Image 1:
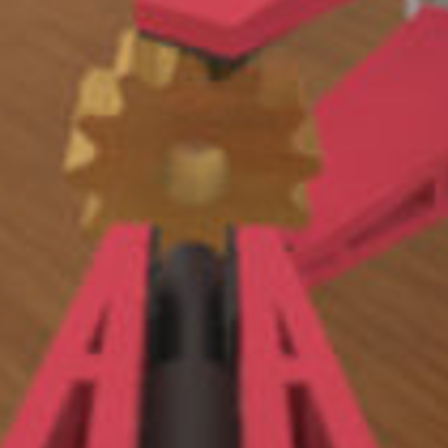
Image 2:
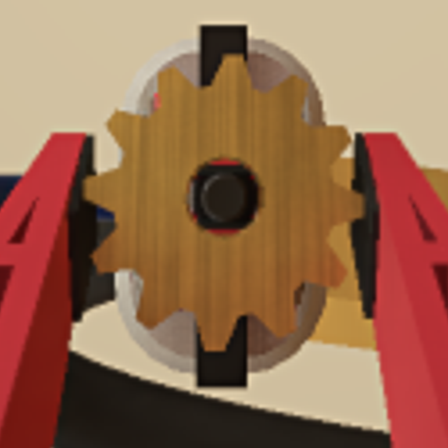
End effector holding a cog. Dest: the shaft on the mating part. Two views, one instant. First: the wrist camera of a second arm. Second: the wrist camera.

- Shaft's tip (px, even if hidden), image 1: (192, 264)
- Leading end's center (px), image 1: (194, 172)
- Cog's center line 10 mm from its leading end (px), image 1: (194, 136)
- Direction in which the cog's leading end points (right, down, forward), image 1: [0.01, 0.30, -0.95]
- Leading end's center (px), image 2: (224, 197)
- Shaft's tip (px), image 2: (224, 197)
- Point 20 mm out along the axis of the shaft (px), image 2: (224, 197)
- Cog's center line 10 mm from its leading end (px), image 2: (224, 197)
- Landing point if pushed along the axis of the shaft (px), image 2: (224, 197)
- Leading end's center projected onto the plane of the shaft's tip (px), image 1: (192, 264)
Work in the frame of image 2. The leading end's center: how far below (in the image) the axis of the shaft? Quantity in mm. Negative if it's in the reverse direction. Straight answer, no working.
0.0
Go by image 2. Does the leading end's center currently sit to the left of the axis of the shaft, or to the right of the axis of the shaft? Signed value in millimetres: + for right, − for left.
0.0
